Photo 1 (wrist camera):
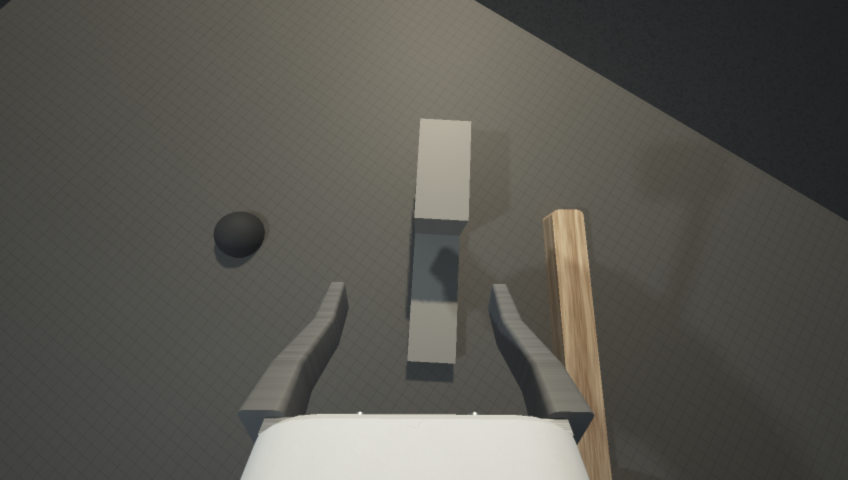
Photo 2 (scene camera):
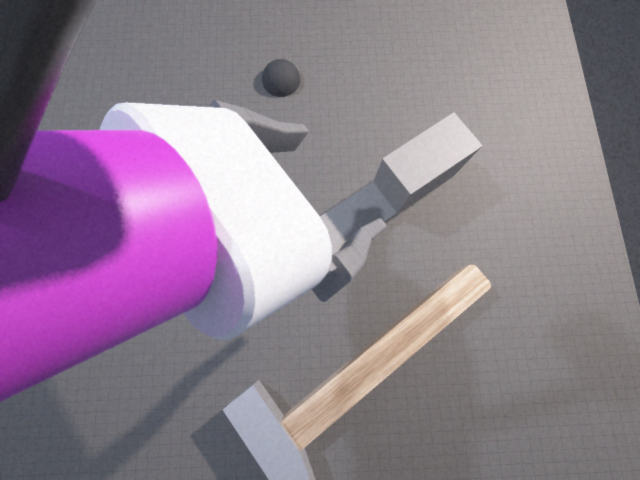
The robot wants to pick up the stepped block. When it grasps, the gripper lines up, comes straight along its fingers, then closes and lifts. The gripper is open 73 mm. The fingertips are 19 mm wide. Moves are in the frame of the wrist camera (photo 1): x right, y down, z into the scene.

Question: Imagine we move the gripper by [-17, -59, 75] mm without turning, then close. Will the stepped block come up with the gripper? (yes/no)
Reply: no

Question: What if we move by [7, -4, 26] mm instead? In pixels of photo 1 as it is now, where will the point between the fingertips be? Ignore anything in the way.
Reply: [430, 282]

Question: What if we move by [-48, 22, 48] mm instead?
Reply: [346, 317]
